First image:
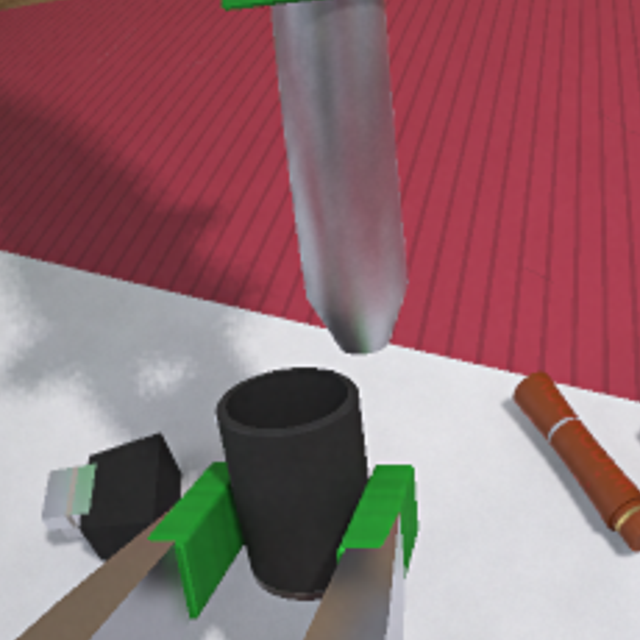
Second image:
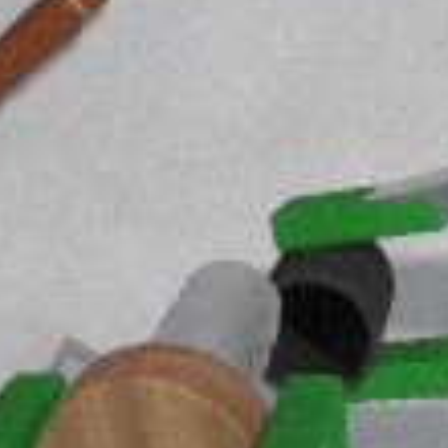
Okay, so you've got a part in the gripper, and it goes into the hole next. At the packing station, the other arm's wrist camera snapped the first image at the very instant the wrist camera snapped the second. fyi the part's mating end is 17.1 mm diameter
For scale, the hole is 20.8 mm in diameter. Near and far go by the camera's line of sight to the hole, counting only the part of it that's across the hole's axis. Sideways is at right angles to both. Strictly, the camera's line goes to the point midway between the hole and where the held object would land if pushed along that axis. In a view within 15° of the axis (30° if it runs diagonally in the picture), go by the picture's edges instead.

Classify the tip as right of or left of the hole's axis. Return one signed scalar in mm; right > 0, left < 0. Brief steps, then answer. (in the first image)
Tip at (364, 343), hole at (286, 397)
Gap along the axis ≈ 5.7 mm
Pushed straight in, it lands at (367, 372)
Its miss has a component of 83.4 px right
Scale that way ≈ 5.86 px/mm
Offset = 83.4 / 5.86 = 14.2 mm
=> +14.2
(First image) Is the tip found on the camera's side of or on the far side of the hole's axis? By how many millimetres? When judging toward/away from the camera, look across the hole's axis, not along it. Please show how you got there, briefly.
The first image: tip at (364, 343), hole at (286, 397)
The second image: tip at (238, 290), hole at (310, 338)
Let g be the gap along the axis, d the offset away from the first image's camera, and s the offset to the right in the first image
s ≈ 14.2 mm
In the first image it looks 7.2 mm out along the axis: 0.9 g + 0.44 d - 0.02 s = 7.2
In the second image it looks -14.5 mm across the axis (right is positive): -0.64 d - 0.77 s = -14.5
Solving: g = 5.6 mm, d = 5.6 mm
=> 5.6 mm to the far side
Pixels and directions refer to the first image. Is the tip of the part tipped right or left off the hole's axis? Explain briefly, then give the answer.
Tip at (364, 343)
50 mm back along its center line: (331, 46)
If it were straight, that would be at (341, 43)
The difference has a component of 11.2 px left
At about 6.57 px/mm, that's 11.2 / 6.57 = 1.7 mm
Its rear end leans asin(1.7 / 50) = 2° that way, so its tip points right
=> Right
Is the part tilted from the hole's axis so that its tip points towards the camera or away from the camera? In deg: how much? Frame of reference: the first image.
3° away
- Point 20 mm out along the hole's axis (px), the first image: (270, 284)
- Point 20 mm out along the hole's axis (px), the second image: (293, 380)
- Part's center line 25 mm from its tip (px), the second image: (214, 342)
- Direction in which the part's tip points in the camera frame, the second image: [-0.06, -0.24, 0.97]
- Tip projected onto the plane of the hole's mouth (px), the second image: (245, 281)
